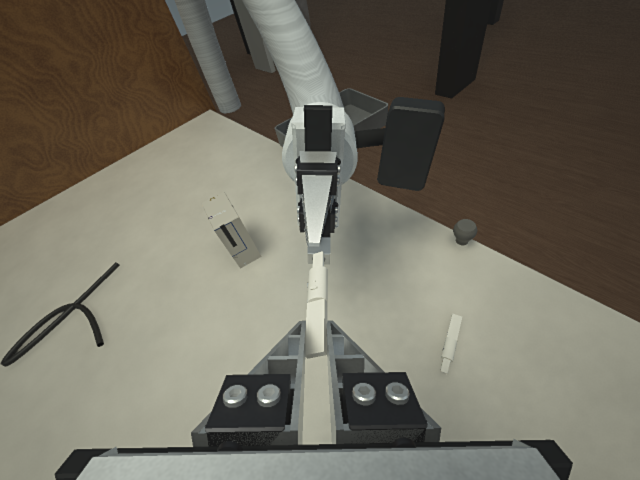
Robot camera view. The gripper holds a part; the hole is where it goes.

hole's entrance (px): [318, 259]
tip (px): [318, 254]
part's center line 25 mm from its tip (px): [317, 295]
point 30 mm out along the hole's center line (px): [316, 310]
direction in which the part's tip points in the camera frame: [0.02, -0.69, 0.72]
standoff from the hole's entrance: 0.2 mm
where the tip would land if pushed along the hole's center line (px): [318, 253]
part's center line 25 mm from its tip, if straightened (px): [317, 295]

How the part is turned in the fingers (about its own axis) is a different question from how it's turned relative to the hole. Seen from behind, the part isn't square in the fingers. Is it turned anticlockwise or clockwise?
anticlockwise

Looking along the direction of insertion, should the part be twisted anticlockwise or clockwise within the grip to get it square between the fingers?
clockwise

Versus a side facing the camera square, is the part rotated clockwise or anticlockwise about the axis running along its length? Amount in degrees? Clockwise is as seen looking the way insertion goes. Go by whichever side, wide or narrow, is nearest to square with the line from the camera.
Can't tell exactly from this view: probably between 10° anticlockwise and 43° anticlockwise. I'd look again from closer, or from another side.

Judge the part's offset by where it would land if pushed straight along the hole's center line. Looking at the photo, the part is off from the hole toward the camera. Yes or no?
Yes

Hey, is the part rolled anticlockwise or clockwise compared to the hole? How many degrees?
Can't tell exactly from this view: probably between 20° anticlockwise and 53° anticlockwise. I'd look again from closer, or from another side.
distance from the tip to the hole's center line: 4.1 mm
